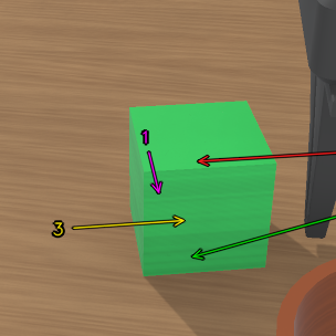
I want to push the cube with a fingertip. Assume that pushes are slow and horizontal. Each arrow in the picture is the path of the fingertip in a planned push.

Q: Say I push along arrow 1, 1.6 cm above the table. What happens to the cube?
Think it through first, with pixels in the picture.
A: The push goes from (148, 152) to (158, 192).
In the picture, it goes mostly down.
The center of mass is at (196, 186). Projected to the push's height, it's at (195, 203).
The push's line passes left of the center of mass.
Pushing down, left of the center of mass, turns it counterclockwise.
Answer: It slides, and turns counterclockwise by about 30° (seen from above).
